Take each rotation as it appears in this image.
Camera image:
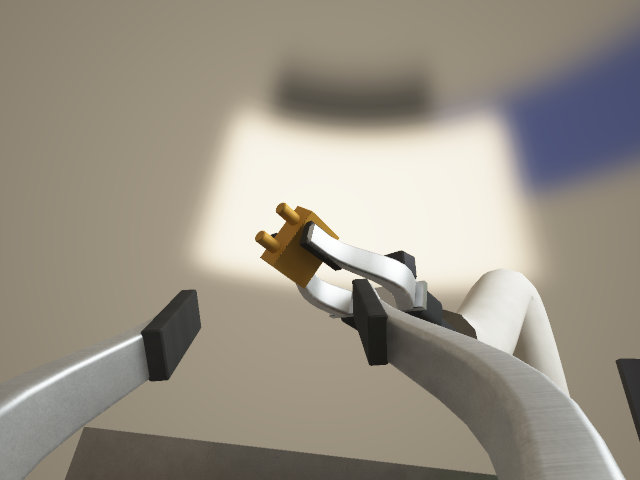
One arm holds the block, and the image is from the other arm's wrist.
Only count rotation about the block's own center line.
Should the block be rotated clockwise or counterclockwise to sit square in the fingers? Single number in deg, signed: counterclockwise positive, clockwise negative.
29.6
